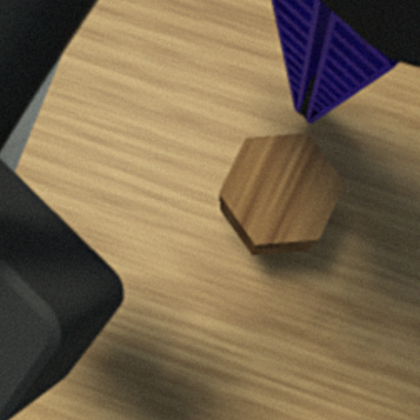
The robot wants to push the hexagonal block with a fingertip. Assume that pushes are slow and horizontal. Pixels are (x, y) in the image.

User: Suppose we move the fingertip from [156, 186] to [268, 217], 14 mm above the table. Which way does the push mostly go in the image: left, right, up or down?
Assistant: right

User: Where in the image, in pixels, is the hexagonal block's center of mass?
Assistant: [278, 197]

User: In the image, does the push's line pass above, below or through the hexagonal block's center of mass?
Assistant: Below it

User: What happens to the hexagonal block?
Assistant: It slides, and turns counterclockwise by about 20° (seen from above).
